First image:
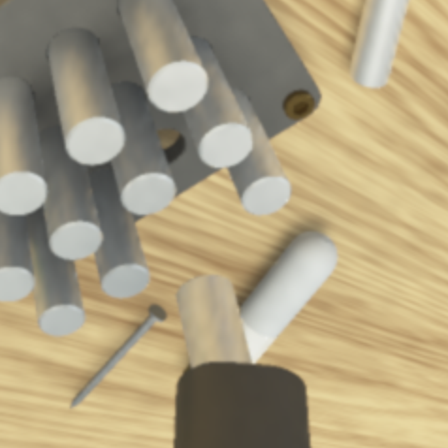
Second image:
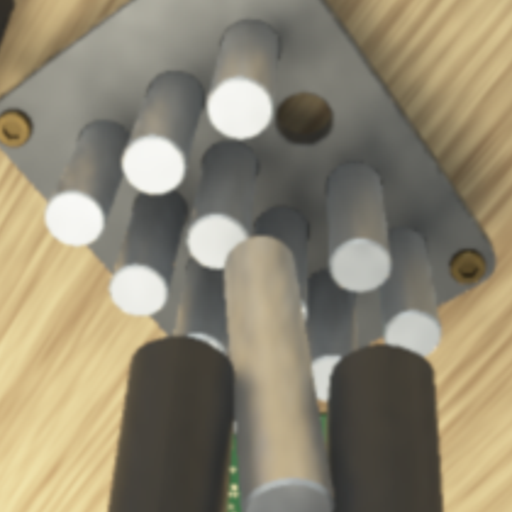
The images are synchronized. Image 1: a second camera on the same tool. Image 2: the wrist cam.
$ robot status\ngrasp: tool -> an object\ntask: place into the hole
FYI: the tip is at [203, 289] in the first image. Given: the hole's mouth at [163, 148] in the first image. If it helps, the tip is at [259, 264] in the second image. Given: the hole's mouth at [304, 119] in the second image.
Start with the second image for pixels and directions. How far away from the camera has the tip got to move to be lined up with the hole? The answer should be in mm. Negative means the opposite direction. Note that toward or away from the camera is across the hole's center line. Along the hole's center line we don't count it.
-3
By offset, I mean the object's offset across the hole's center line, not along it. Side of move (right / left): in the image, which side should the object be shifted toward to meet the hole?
Right
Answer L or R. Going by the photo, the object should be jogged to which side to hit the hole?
R
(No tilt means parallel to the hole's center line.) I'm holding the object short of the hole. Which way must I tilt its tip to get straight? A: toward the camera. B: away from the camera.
B
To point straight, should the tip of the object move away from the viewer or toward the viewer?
away
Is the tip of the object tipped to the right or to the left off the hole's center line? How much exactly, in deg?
Left, 6 degrees
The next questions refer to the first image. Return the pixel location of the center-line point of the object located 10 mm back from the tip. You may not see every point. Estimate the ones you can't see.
[216, 341]
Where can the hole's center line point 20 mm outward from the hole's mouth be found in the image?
[185, 213]
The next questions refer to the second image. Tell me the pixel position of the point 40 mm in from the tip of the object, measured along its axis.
[284, 478]
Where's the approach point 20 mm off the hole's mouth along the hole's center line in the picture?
[303, 169]
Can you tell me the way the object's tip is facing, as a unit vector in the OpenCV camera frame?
[-0.07, -0.60, 0.80]
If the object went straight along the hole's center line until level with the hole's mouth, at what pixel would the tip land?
[270, 135]
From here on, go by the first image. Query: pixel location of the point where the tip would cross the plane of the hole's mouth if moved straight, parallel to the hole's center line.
[149, 127]
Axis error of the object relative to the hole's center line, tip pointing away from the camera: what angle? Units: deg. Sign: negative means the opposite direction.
-5
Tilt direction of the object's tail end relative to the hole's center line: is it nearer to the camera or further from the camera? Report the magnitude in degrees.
Further, 5 degrees
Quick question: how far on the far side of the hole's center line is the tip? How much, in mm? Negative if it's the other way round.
-6
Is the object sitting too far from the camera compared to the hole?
No
